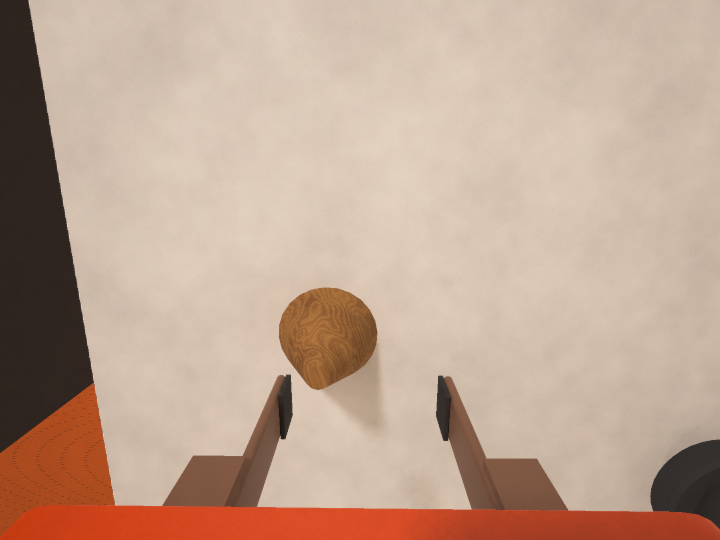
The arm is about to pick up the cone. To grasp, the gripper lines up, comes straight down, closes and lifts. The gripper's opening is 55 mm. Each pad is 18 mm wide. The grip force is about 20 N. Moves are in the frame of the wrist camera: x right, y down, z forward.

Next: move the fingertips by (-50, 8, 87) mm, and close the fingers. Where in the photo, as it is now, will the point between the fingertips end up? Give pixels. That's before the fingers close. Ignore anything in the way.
(280, 360)

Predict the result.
A finger hits the cone on the way in.
